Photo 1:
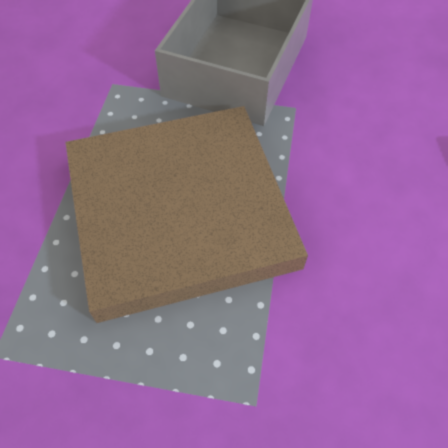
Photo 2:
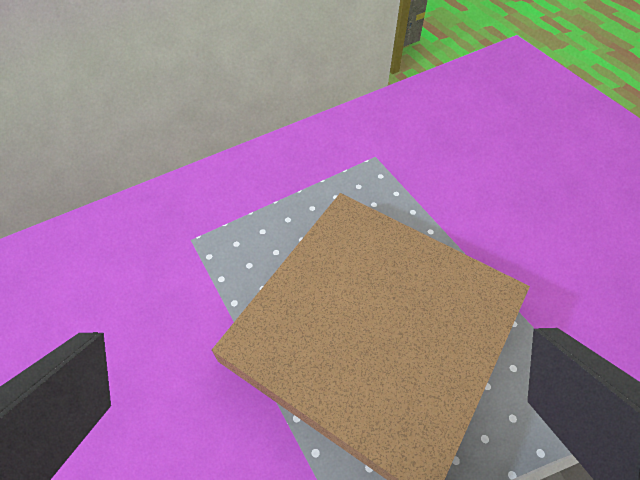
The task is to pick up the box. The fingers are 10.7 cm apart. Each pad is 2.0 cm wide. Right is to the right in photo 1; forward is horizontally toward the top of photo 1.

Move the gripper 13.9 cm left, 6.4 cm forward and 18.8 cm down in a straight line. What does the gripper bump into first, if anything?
Nothing
